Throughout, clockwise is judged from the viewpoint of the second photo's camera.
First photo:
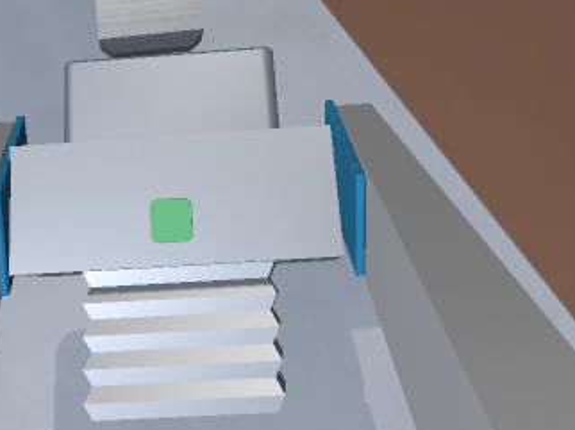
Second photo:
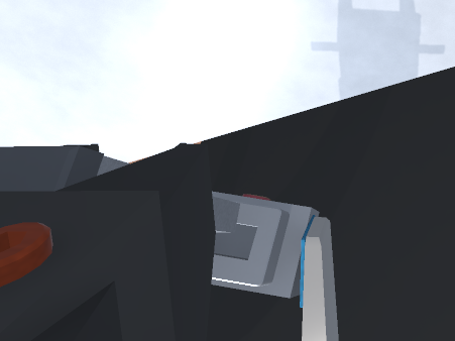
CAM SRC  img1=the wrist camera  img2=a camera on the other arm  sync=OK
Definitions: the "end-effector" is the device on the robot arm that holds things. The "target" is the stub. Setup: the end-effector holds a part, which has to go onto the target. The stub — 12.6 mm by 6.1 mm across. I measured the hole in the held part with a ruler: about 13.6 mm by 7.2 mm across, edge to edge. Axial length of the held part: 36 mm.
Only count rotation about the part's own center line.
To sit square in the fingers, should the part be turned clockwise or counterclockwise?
Counterclockwise

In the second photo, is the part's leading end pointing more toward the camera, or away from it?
Toward
